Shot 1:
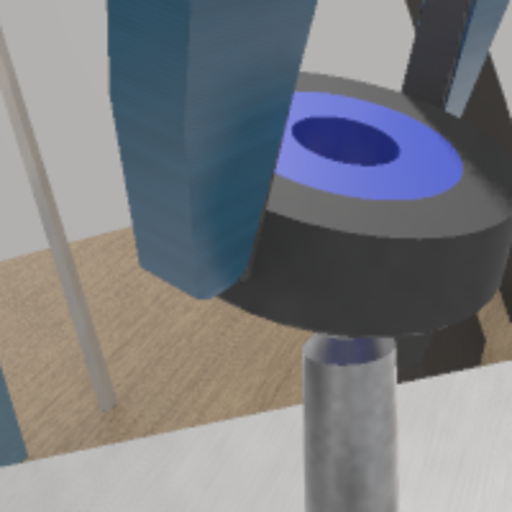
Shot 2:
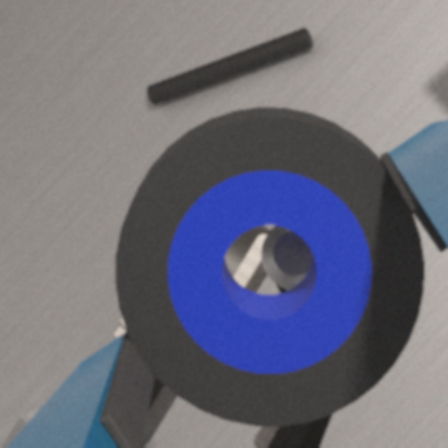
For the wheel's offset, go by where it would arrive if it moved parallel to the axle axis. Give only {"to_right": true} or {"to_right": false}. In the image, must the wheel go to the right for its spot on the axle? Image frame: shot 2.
{"to_right": true}

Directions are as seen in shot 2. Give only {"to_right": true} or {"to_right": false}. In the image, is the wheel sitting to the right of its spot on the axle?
{"to_right": false}

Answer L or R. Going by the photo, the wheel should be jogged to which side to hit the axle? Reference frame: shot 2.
R

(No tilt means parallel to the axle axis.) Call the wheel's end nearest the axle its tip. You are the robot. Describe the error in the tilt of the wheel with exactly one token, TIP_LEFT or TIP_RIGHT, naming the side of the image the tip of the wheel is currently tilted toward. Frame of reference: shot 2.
TIP_LEFT

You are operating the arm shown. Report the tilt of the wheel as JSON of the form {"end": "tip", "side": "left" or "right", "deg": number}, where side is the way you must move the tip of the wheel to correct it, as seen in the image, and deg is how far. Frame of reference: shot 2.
{"end": "tip", "side": "right", "deg": 5.4}

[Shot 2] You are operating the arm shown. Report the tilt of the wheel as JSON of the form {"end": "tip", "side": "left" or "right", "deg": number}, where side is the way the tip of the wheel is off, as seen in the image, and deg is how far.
{"end": "tip", "side": "left", "deg": 5.4}

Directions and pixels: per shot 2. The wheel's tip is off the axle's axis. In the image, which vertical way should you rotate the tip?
Down
